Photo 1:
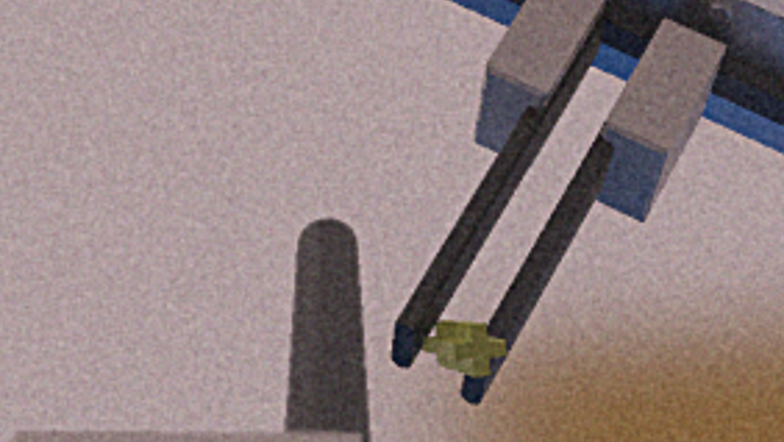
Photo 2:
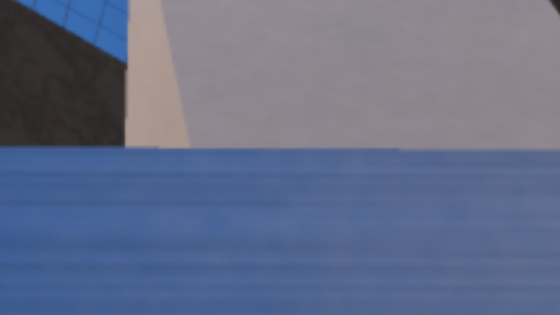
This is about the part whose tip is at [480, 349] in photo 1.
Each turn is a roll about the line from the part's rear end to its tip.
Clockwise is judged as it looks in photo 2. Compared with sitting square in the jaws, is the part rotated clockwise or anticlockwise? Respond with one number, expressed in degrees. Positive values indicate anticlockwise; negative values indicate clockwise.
-31.3

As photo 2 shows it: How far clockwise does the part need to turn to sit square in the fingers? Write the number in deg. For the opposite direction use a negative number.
-31.3
